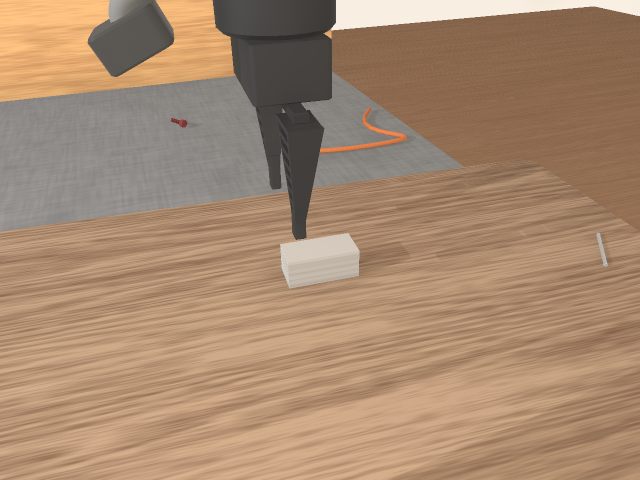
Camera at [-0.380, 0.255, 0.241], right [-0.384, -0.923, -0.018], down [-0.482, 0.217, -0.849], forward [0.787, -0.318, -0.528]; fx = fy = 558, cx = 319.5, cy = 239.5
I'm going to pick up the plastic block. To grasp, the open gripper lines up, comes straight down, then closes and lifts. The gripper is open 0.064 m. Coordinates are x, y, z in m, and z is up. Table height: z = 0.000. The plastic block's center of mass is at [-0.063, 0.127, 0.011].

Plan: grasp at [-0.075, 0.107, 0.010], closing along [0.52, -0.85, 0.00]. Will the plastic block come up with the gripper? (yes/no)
no
